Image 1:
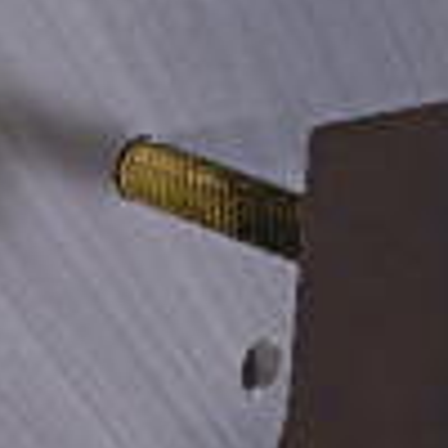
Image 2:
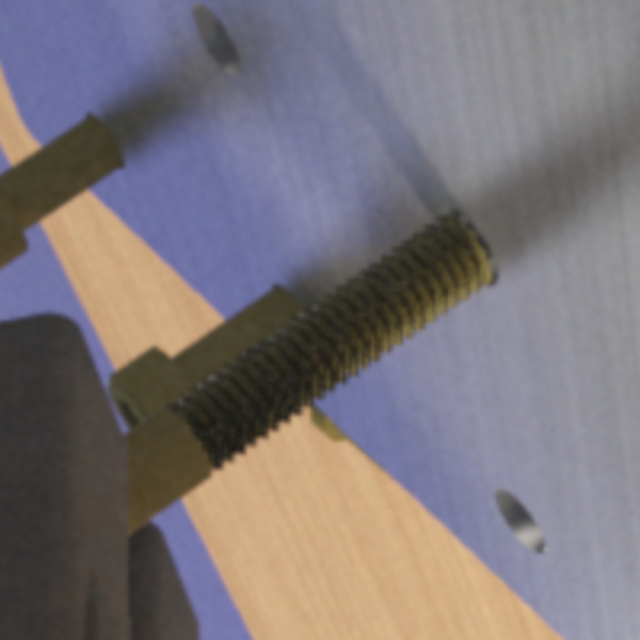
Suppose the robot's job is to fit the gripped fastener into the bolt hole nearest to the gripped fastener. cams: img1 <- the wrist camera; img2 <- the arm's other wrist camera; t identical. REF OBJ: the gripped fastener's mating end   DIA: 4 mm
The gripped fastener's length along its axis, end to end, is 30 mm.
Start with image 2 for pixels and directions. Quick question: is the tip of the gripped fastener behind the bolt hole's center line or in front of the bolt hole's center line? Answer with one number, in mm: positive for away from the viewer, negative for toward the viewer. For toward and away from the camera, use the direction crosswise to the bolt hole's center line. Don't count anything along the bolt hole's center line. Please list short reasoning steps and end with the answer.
Image 2: tip at (466, 248), bolt hole at (469, 247)
Image 1: tip at (141, 169), bolt hole at (139, 168)
Let g be the gap along the axis, d the offset away from image 2's camera, and s the offset downward in image 2
s ≈ 0.0 mm
In image 2 it looks 0.1 mm out along the axis: 0.94 g + 0.35 d = 0.1
In image 1 it looks 0.0 mm across the axis (down is positive): -0.93 d + 0.37 s = 0.0
Solving: g = 0.1 mm, d = 0.0 mm
Answer: 0.0
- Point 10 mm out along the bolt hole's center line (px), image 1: (261, 212)
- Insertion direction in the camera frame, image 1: [-0.81, -0.32, 0.49]
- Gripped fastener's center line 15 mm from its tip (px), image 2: (205, 429)
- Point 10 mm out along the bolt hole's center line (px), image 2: (295, 366)
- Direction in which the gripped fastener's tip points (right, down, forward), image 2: [0.81, -0.57, 0.13]
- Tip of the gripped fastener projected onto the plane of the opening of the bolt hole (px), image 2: (469, 246)
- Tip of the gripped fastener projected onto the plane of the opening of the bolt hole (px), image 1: (140, 169)
